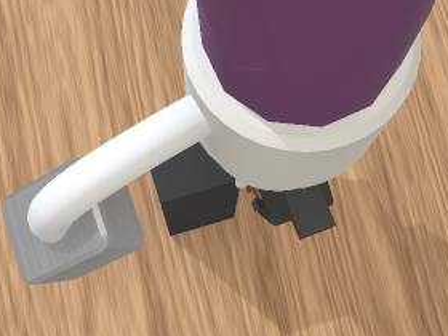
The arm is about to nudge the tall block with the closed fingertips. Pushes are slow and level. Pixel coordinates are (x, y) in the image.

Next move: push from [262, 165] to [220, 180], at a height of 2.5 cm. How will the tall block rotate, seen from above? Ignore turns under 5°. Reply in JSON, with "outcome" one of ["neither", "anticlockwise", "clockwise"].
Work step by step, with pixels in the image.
In the image, it goes mostly left.
The center of mass is at [193, 184]. Projected to the push's height, it's at [193, 190].
The push's line passes through the center of mass.
Pushing left, through the center of mass, slides it with almost no turn.
Answer: {"outcome": "neither"}
